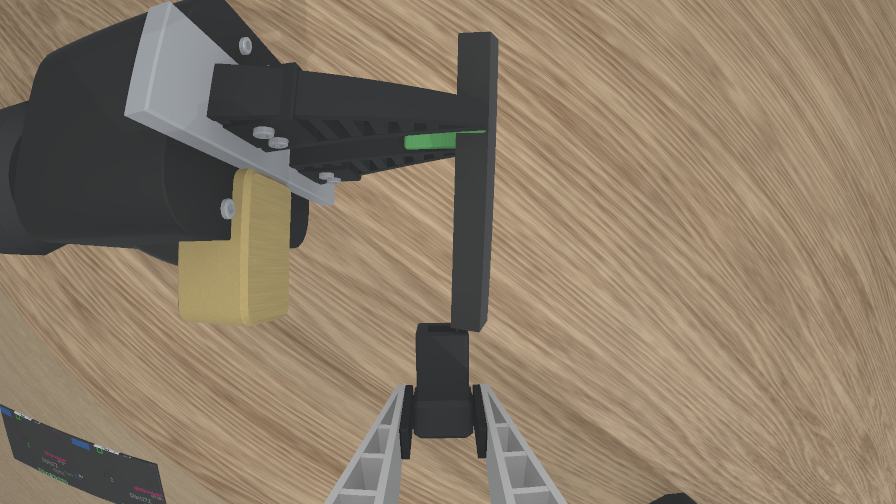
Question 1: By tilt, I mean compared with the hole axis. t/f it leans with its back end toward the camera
true
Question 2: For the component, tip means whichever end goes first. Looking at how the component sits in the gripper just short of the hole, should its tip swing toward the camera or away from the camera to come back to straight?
Its tip should swing 11.9° toward the camera.
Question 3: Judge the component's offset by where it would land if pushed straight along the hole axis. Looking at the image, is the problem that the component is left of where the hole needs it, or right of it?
It's right of it.
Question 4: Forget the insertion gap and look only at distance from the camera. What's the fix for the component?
Move it away from the camera.
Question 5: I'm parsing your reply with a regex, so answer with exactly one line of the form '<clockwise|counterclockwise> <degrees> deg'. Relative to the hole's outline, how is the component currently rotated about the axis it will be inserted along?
clockwise 20.7 deg
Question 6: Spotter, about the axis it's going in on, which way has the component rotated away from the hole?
Clockwise
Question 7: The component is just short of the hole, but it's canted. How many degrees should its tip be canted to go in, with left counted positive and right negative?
-2.1°
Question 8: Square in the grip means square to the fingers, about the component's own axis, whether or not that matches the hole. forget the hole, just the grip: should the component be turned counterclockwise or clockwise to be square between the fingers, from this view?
counterclockwise
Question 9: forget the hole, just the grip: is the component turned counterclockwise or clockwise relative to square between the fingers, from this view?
clockwise
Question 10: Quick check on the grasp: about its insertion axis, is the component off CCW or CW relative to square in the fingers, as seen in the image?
CW
